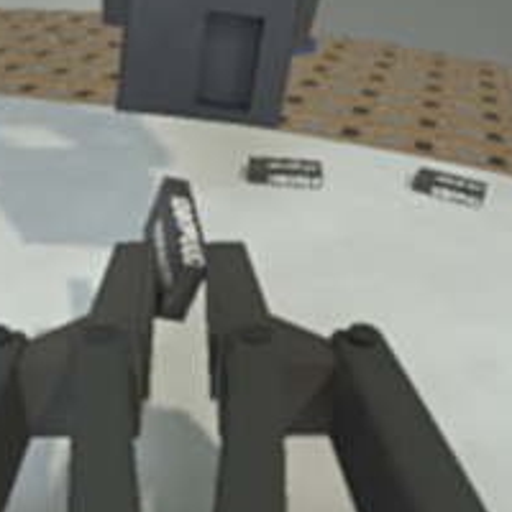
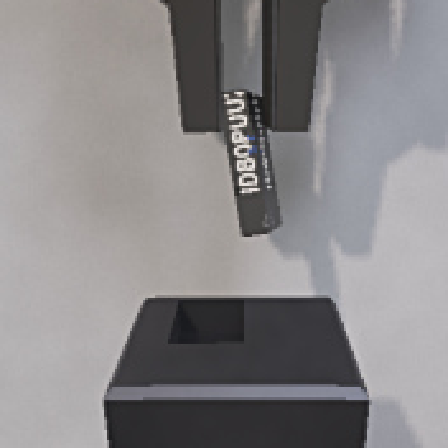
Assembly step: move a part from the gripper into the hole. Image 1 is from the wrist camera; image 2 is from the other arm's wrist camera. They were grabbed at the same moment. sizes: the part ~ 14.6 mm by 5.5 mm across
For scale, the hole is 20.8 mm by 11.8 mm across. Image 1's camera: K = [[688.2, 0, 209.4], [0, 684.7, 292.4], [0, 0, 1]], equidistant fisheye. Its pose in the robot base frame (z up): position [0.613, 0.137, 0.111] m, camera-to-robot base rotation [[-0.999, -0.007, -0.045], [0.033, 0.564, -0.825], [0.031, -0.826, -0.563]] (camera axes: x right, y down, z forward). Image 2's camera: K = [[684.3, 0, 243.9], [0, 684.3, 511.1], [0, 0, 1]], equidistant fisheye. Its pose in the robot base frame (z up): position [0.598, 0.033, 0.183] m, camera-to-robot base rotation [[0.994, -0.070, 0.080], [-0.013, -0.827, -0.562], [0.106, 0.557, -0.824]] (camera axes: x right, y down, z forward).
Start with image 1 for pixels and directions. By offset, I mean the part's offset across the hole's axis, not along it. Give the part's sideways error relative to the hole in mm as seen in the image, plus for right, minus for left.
-14.0 mm

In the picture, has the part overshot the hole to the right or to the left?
It has overshot to the left.

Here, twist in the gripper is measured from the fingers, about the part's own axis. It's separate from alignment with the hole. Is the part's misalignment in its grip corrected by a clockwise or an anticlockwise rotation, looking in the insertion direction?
Anticlockwise

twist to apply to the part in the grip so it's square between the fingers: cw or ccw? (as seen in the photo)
ccw

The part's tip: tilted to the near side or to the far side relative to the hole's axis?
near side

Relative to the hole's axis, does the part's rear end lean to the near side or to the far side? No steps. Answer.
far side

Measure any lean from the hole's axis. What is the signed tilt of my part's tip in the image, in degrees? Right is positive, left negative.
-8°

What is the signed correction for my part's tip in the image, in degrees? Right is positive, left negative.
8°

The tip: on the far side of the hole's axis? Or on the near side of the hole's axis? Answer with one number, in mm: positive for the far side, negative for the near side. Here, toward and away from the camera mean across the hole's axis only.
28.8

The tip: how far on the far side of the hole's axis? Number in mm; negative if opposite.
28.8

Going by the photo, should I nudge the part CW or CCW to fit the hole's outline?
Nudge it 12° CCW.
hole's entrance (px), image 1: (228, 62)
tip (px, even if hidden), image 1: (165, 204)
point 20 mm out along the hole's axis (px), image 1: (234, 86)
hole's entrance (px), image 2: (209, 319)
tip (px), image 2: (262, 231)
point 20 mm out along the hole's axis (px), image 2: (206, 202)
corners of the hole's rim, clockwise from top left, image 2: (178, 300), (244, 300), (244, 342), (167, 343)
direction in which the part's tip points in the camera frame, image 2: [0.16, 0.87, 0.46]
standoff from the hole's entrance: 8.2 mm
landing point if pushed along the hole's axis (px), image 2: (262, 269)
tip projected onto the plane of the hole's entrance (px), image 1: (166, 189)

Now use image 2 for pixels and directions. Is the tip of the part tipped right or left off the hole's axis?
right
